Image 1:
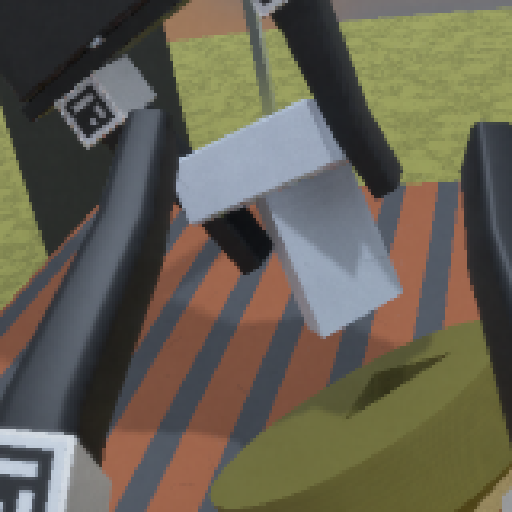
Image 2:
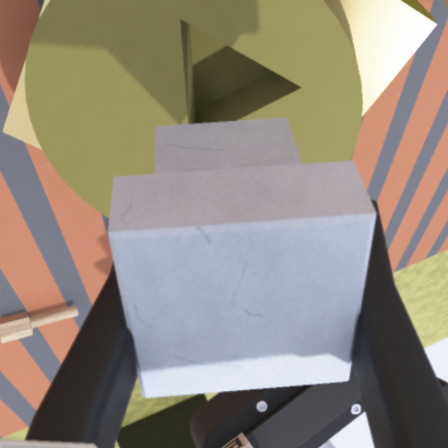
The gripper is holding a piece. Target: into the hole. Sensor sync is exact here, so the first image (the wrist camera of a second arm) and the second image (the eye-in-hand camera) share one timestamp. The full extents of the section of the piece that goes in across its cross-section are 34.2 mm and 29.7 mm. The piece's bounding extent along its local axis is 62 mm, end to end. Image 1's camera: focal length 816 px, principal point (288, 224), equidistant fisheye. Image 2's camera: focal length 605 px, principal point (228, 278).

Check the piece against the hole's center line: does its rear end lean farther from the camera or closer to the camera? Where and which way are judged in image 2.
Closer
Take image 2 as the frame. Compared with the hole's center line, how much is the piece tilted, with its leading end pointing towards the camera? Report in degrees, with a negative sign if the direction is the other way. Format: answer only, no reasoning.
-4
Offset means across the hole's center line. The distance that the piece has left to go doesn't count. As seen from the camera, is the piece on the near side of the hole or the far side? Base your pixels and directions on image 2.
far
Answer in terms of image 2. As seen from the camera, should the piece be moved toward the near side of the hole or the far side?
near
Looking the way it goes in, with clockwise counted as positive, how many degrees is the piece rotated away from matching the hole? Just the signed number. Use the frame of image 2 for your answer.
-31
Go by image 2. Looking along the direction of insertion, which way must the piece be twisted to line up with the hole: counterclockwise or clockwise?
clockwise
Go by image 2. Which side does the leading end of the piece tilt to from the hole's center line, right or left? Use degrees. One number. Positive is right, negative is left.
-7
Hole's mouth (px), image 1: (389, 382)
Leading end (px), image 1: (344, 318)
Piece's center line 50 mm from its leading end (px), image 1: (280, 164)
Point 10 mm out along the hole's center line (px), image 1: (373, 355)
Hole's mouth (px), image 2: (223, 86)
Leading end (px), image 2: (222, 155)
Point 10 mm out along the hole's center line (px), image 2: (221, 104)
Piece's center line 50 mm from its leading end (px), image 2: (239, 279)
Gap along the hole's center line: 25 mm
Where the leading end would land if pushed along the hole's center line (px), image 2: (228, 107)
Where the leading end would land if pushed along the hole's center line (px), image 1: (387, 389)
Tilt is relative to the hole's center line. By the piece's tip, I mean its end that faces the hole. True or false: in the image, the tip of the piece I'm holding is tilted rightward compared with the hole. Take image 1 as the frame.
False
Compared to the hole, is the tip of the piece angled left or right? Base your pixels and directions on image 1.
Left.
